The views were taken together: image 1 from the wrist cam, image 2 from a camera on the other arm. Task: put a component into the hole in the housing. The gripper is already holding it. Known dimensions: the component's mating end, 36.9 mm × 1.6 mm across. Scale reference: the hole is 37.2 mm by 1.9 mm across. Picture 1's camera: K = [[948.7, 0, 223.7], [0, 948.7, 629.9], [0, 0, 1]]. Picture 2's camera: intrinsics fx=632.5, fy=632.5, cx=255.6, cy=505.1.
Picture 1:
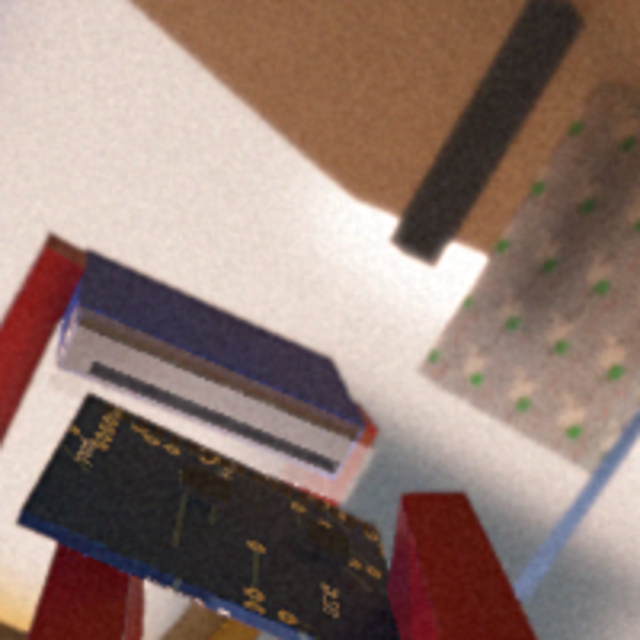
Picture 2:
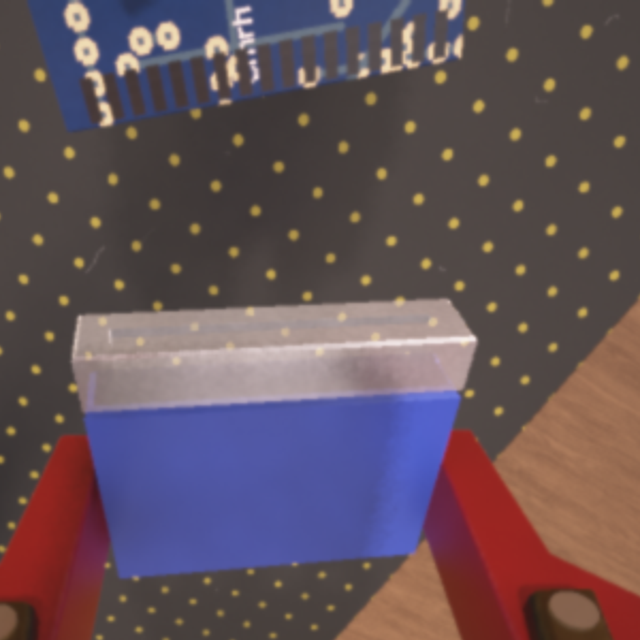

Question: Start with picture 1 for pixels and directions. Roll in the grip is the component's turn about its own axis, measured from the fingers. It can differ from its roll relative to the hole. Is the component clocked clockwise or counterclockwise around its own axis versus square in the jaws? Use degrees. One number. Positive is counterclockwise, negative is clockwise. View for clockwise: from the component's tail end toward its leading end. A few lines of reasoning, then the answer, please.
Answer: Across its leading end, its midline runs from [85, 396] to [375, 531]
Square in the fingers, that would run from [75, 465] to [396, 466]
So it's rolled about 26° clockwise
Final answer: -26

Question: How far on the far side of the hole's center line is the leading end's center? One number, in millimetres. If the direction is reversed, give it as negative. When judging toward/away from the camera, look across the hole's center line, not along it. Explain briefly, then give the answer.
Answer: Picture 1: leading end at [234, 466], hole at [219, 420]
Picture 2: leading end at [262, 95], hole at [274, 325]
Let g be the gap along the axis, d the offset away from picture 1's camera, and s the offset to the right in picture 1
s ≈ 0.8 mm
In picture 1 it looks 5.4 mm out along the axis: 0.4 g + 0.92 d - 0.01 s = 5.4
In picture 2 it looks 20.7 mm out along the axis: 0.87 g - 0.35 d + 0.34 s = 20.7
Solving: g = 22.0 mm, d = -3.7 mm
Final answer: -3.7

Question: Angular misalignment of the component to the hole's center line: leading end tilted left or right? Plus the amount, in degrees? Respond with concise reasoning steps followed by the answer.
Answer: Leading end at [234, 466]
30 mm back along its center line: [222, 590]
If it were straight, that would be at [264, 613]
The difference has a component of 36.9 px left
At about 11.28 px/mm, that's 36.9 / 11.28 = 3.3 mm
Its tail end leans asin(3.3 / 30) = 6° that way, so its leading end points right
Final answer: 6° right

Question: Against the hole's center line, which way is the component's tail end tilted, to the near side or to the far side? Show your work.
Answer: Leading end at [234, 466]
30 mm back along its center line: [222, 590]
If it were straight, that would be at [264, 613]
The difference has a component of 28.9 px to the near side
At about 9.32 px/mm, that's 28.9 / 9.32 = 3.1 mm
Its tail end leans asin(3.1 / 30) = 6° that way, so its leading end points to the far side
Final answer: near side
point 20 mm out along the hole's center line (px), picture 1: [232, 487]
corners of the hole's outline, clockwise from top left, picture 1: [92, 360], [341, 463], [334, 474], [87, 373]
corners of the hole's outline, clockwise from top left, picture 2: [110, 329], [429, 314], [434, 322], [109, 338]
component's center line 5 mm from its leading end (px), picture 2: [255, 29]
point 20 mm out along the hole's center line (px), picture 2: [282, 129]
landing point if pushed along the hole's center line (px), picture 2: [258, 311]
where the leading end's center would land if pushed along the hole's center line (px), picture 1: [220, 393]
